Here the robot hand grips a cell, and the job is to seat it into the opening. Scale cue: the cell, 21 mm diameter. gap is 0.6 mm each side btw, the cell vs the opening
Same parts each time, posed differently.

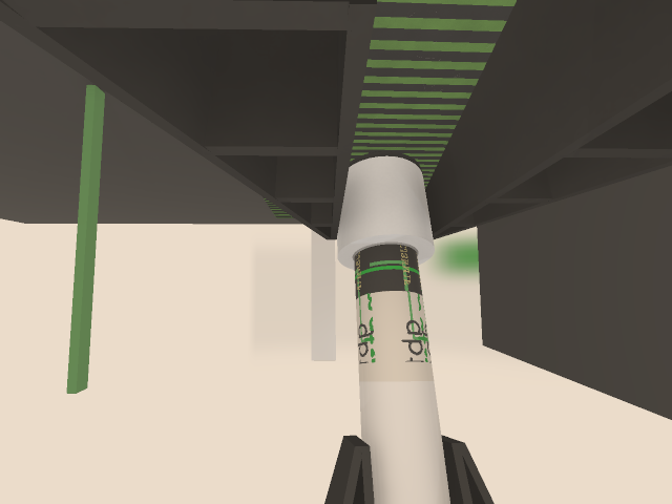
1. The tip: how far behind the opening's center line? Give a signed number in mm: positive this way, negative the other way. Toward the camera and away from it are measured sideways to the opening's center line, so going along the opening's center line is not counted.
0
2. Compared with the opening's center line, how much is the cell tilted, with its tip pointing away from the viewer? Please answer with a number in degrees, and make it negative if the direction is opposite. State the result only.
0
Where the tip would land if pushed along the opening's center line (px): [384, 256]
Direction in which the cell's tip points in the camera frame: [0.00, -0.92, 0.40]

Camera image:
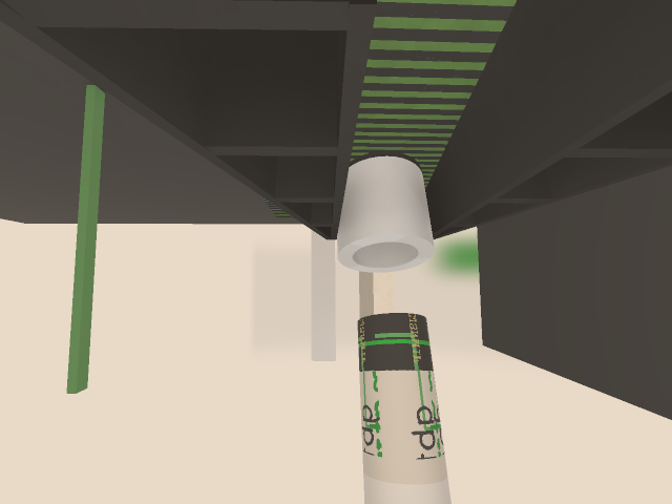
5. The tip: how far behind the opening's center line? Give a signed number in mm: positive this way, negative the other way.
0
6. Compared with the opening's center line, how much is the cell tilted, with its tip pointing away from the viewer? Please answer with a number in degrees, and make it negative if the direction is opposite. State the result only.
0
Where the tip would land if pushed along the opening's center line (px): [385, 256]
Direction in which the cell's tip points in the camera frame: [0.00, -0.92, 0.40]

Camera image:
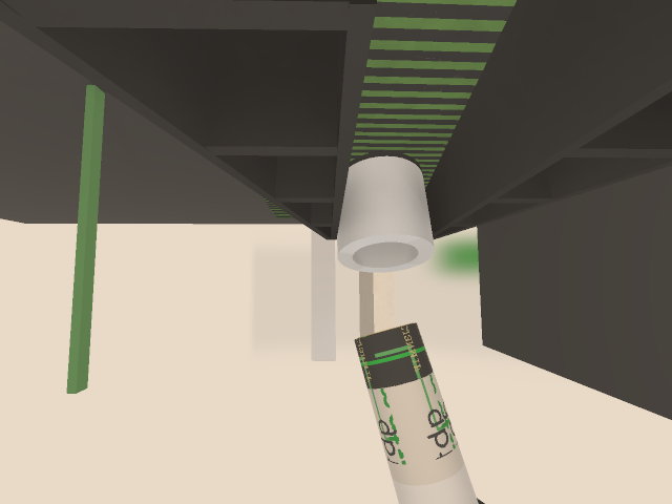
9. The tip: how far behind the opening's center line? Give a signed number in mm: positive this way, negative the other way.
6
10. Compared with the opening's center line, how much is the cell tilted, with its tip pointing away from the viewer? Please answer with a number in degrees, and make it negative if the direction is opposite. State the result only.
-8
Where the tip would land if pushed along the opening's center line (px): [379, 262]
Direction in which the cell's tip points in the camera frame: [-0.25, -0.92, 0.29]

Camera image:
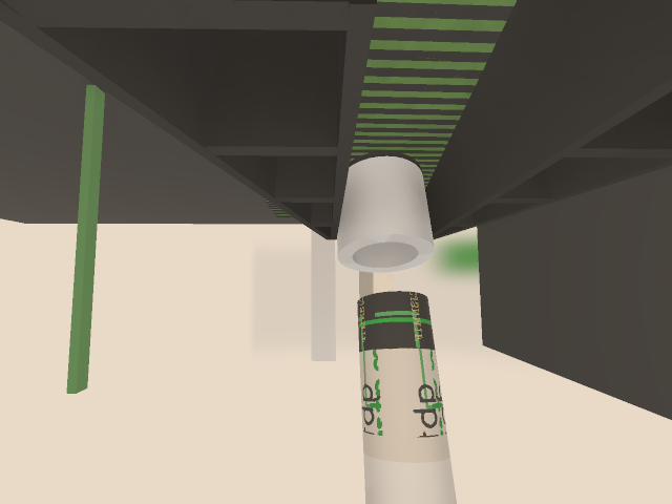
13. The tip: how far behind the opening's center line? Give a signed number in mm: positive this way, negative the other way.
-4
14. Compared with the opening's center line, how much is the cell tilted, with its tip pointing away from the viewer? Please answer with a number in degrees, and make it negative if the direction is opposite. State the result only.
0
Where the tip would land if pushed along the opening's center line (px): [387, 250]
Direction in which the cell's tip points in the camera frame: [0.00, -0.92, 0.40]

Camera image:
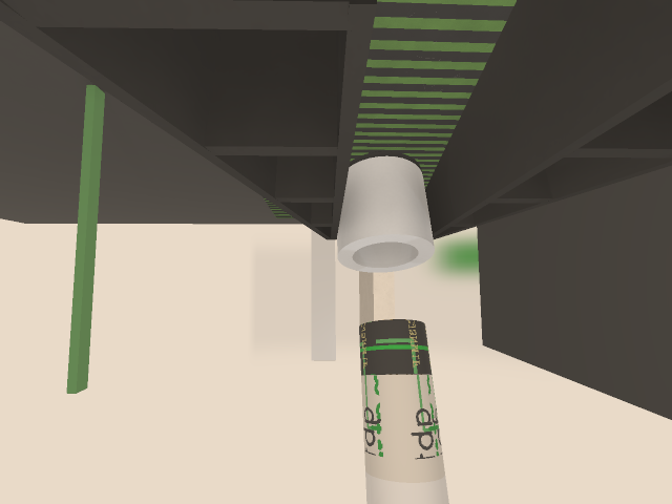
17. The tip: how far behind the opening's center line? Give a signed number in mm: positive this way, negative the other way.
5
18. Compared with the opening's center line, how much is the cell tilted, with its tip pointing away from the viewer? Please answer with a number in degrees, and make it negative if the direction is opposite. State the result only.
0
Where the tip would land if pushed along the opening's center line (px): [385, 261]
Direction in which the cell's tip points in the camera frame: [-0.01, -0.92, 0.40]

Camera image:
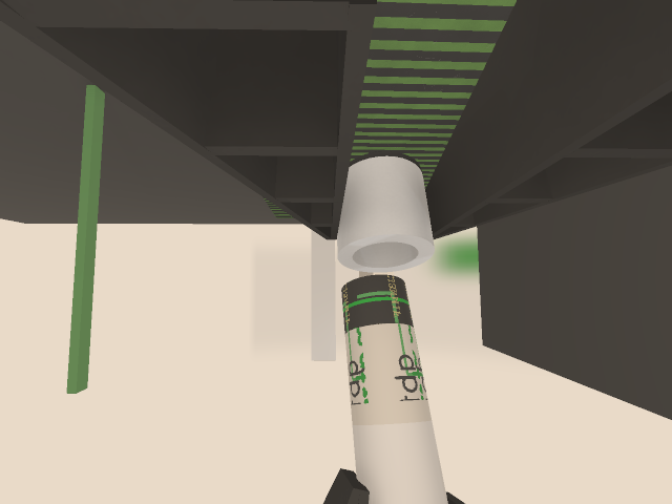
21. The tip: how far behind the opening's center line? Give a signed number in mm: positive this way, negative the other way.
1
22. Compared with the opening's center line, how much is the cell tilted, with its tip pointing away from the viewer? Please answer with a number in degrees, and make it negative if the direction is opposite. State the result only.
5
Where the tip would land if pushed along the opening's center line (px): [370, 258]
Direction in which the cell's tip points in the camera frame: [-0.06, -0.88, 0.48]
